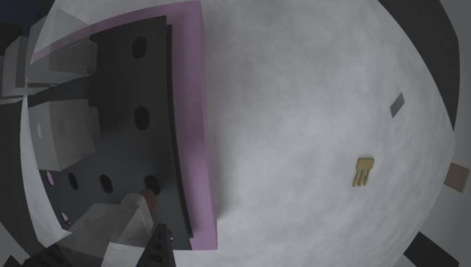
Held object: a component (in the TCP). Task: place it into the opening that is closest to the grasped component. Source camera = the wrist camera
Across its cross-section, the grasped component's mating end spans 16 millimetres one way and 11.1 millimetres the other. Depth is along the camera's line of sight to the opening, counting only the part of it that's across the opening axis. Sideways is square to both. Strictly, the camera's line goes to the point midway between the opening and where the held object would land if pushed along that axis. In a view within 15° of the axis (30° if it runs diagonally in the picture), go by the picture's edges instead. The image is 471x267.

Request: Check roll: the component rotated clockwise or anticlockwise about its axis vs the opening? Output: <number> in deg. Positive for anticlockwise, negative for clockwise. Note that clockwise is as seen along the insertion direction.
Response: 2

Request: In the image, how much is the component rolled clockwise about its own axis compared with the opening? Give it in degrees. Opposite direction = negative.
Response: -2

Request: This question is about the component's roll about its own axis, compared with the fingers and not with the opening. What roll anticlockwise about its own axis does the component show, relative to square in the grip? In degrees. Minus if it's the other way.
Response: 5

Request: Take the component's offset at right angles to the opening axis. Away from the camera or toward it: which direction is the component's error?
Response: Away from the camera.

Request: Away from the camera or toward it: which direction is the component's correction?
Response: Toward the camera.

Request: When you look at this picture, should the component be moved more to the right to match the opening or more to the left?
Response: left
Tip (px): (148, 197)
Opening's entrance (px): (151, 185)
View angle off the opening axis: 35 deg
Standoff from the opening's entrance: 12 mm
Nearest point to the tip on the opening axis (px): (146, 193)
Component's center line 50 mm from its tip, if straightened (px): (118, 246)
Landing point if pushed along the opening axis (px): (153, 189)
